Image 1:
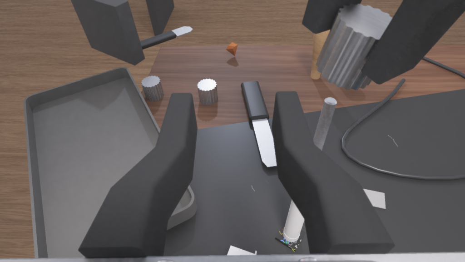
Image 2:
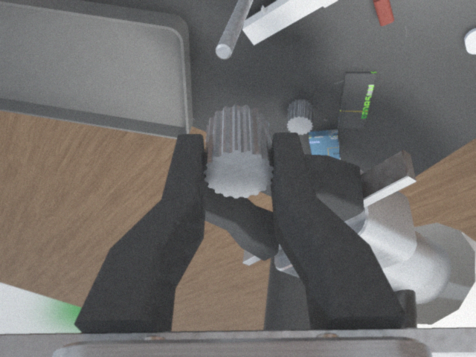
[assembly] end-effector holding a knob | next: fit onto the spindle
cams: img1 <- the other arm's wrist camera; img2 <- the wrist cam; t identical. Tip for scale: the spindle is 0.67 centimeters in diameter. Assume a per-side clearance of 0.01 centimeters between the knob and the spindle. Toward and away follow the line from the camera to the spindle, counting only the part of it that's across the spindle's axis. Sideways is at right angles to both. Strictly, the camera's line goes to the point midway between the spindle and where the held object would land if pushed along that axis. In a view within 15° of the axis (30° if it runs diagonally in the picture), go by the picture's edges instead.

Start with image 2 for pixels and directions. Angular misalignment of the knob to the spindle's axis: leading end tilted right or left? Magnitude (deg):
Left, 11 degrees

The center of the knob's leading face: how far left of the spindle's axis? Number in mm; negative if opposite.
-15.8

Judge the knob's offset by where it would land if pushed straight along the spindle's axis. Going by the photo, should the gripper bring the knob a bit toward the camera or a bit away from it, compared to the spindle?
A bit toward the camera, 11.2 mm.

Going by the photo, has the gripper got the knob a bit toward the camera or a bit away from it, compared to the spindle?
A bit away from the camera, 11.2 mm.
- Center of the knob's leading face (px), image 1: (343, 70)
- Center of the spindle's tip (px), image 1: (331, 100)
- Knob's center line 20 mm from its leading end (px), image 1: (365, 29)
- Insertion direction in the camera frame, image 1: [-0.03, 0.75, 0.66]
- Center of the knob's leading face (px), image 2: (238, 130)
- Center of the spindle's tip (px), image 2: (223, 52)
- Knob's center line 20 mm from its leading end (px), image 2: (238, 168)
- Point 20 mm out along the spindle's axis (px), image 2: (211, 79)
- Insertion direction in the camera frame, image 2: [0.19, -0.73, 0.66]
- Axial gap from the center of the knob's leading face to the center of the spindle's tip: 28.4 mm
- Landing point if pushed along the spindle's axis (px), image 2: (250, 88)
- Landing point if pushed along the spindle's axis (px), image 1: (327, 121)
